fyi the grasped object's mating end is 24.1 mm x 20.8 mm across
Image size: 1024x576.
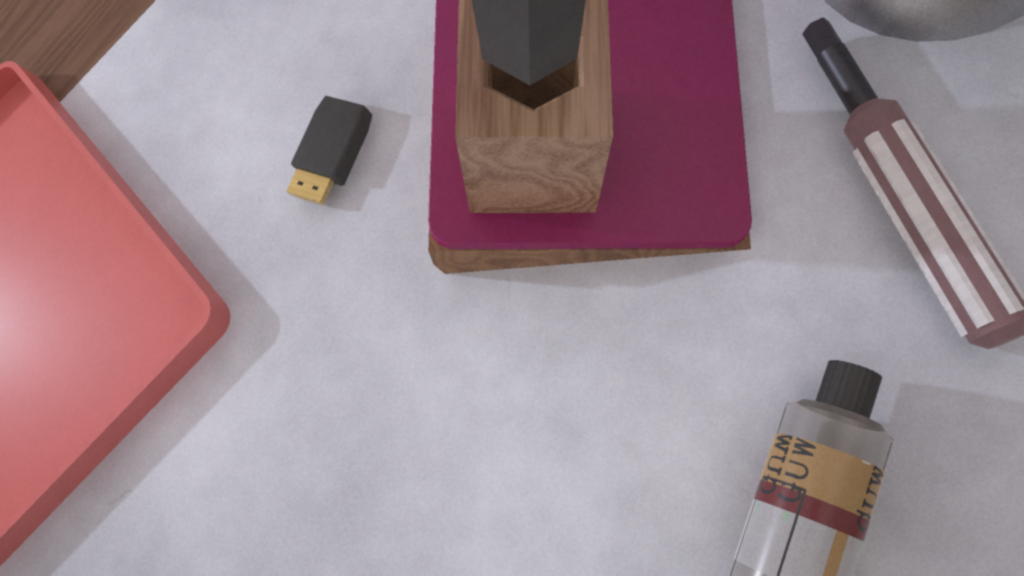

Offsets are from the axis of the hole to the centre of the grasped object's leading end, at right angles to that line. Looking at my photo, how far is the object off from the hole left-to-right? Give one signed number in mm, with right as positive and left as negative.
-1 mm
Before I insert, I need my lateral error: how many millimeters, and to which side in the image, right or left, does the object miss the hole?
1 mm, left
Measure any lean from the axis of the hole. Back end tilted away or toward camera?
toward
